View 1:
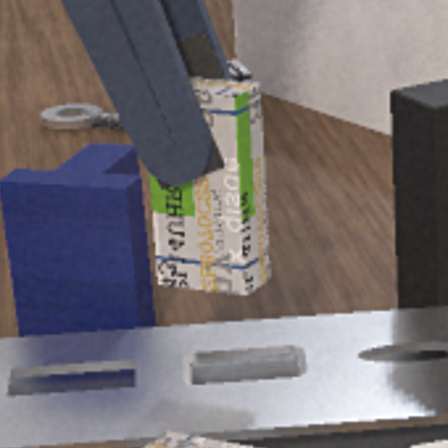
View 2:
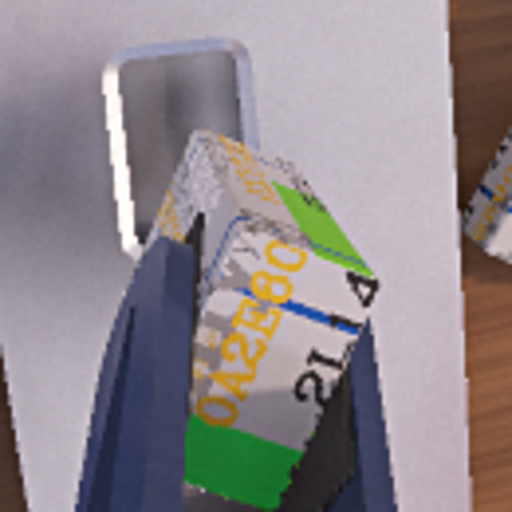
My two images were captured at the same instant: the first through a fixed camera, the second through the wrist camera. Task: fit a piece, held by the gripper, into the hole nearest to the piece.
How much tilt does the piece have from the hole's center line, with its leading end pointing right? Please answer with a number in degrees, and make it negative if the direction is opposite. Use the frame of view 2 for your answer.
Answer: 2
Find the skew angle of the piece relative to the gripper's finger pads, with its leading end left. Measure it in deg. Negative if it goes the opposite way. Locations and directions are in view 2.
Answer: -1
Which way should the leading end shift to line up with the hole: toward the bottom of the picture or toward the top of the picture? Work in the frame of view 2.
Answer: Up
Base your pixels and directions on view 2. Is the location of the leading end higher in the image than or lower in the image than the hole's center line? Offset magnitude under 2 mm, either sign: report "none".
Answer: Lower
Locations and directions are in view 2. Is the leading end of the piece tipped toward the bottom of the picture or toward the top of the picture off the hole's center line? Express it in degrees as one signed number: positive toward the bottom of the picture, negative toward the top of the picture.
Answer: 1
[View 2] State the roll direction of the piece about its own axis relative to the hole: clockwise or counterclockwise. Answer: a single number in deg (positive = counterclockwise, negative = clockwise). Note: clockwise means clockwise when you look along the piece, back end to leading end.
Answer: -29
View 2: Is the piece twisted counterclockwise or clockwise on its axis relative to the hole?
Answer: Clockwise
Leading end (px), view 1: (214, 281)
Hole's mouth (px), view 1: (244, 364)
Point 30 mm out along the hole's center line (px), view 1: (236, 258)
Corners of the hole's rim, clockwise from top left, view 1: (189, 355), (296, 347), (300, 373), (190, 382)
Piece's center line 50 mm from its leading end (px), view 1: (201, 90)
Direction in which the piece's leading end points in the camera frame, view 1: [0.01, 0.90, 0.43]
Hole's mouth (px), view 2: (186, 152)
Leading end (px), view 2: (209, 237)
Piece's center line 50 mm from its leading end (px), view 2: (257, 371)
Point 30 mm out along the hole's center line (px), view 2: (212, 203)
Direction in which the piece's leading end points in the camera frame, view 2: [-0.16, -0.23, 0.96]
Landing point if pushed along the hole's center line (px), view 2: (189, 193)
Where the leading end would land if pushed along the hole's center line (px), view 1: (221, 366)
